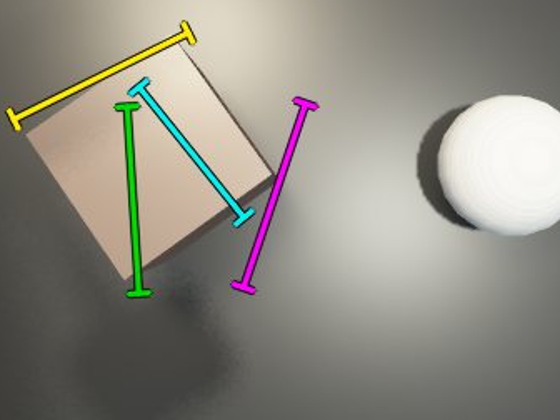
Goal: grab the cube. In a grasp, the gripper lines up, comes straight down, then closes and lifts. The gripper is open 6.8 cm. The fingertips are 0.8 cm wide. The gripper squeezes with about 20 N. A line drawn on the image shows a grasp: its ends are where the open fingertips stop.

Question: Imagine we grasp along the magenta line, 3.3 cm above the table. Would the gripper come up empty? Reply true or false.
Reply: true
